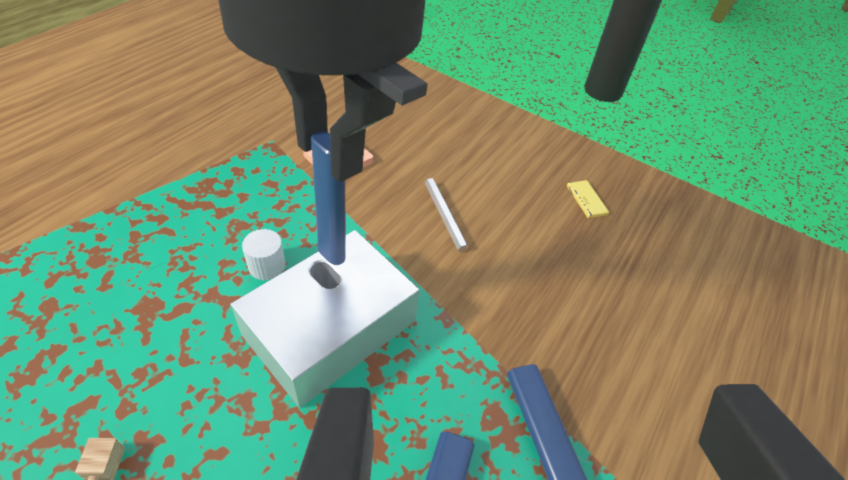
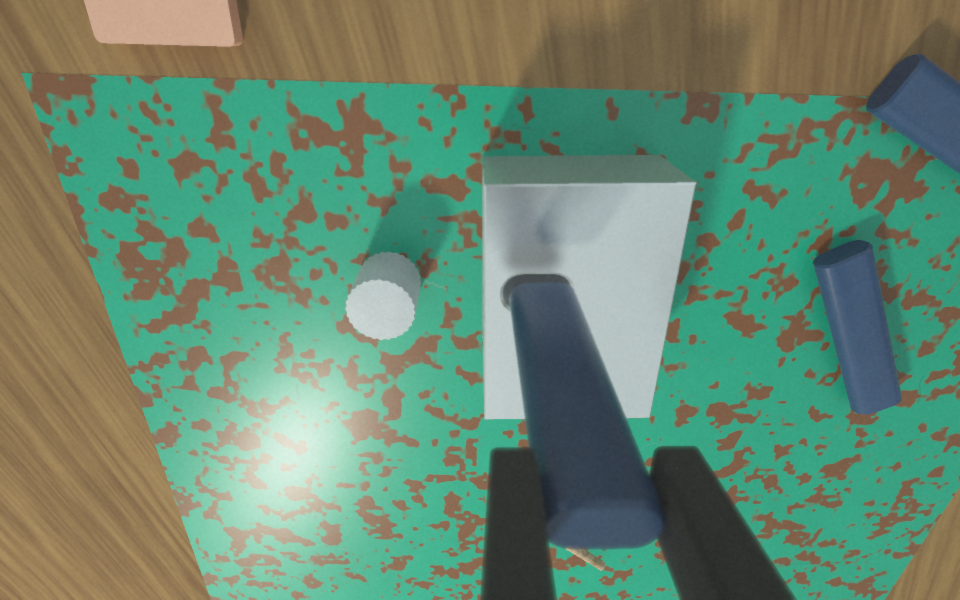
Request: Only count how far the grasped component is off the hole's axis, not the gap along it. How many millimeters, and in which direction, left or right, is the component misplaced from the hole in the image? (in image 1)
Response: 4.9 mm, right

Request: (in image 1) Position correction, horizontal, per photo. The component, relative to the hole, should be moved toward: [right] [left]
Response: Left

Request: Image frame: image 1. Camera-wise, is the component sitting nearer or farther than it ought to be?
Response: farther

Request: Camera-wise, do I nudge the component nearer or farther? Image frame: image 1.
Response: nearer

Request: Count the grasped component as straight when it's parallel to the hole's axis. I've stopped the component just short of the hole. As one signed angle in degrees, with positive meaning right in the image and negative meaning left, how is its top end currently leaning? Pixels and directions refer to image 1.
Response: 2°

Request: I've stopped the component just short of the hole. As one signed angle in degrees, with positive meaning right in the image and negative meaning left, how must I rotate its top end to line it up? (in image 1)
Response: -2°
